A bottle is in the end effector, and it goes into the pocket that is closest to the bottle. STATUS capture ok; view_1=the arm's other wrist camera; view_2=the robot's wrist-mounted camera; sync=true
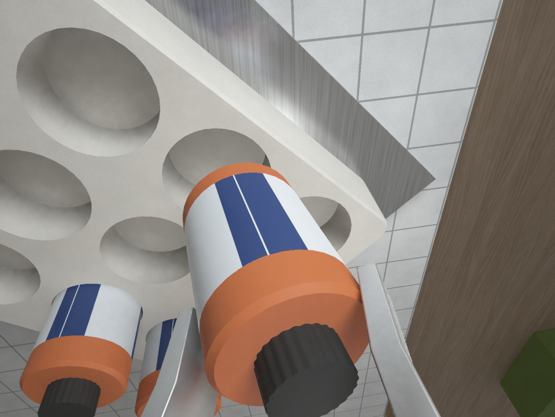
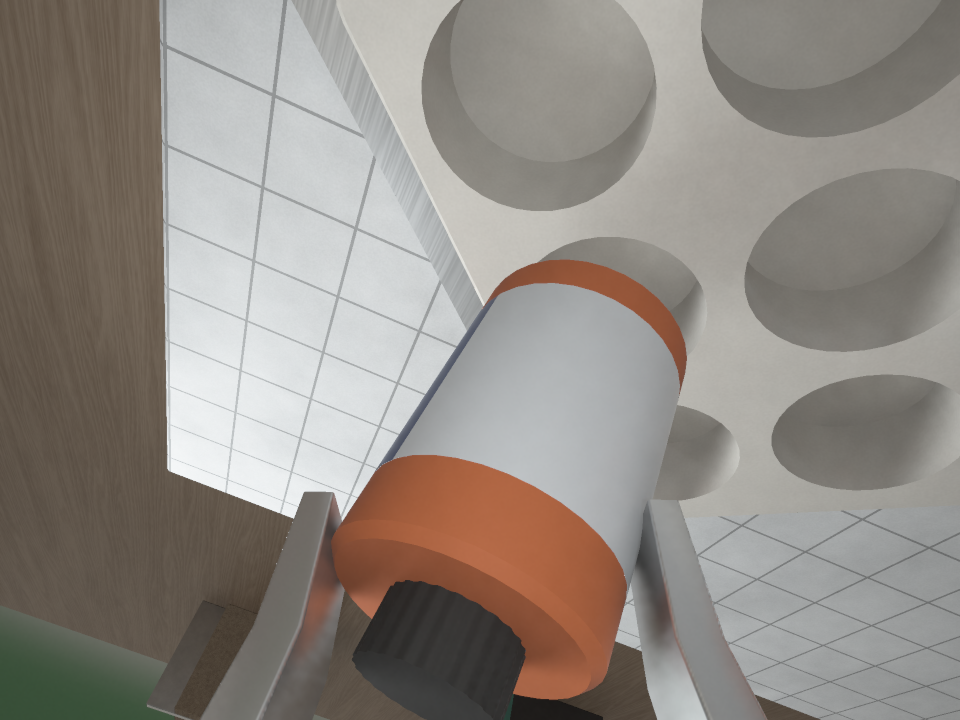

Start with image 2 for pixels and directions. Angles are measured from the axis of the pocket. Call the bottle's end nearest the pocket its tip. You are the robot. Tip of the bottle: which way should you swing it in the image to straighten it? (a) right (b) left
b
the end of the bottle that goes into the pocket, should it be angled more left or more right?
left
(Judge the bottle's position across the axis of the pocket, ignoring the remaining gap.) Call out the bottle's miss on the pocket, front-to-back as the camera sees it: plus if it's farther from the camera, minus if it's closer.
-9 mm
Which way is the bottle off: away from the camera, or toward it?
toward
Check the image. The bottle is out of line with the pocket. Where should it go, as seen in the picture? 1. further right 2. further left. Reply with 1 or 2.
1
